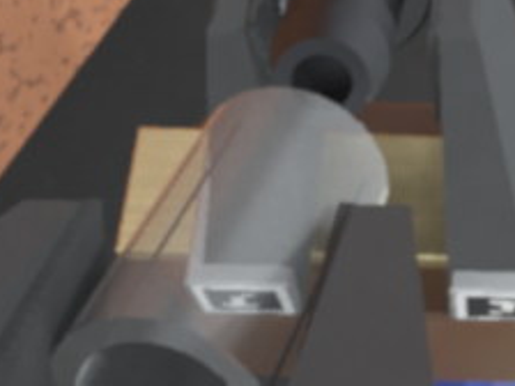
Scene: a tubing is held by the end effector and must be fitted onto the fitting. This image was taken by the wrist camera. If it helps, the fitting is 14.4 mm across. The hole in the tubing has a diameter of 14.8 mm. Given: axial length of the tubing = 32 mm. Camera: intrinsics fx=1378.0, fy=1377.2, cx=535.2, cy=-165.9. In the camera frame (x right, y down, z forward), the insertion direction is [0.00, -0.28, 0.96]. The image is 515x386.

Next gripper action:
Tilt the tubing's rear end 7 degrees to the right and 10 degrees nearer to the camera, pivoting on its leading end. Then slide it straight on.

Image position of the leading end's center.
(294, 167)

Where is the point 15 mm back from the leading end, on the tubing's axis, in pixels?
(240, 267)

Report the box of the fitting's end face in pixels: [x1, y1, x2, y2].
[273, 38, 370, 126]

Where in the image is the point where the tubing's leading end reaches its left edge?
(204, 132)

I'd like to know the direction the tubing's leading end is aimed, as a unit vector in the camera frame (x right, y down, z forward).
[0.18, -0.40, 0.90]

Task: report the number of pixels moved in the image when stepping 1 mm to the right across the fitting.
8.8

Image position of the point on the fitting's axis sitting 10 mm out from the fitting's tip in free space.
(308, 124)

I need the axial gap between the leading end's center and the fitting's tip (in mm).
19

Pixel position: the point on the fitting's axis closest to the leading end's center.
(294, 165)

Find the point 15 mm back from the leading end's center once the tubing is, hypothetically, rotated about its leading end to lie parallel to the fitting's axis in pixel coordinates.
(267, 251)

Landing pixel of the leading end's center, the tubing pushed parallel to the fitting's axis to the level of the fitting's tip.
(321, 84)
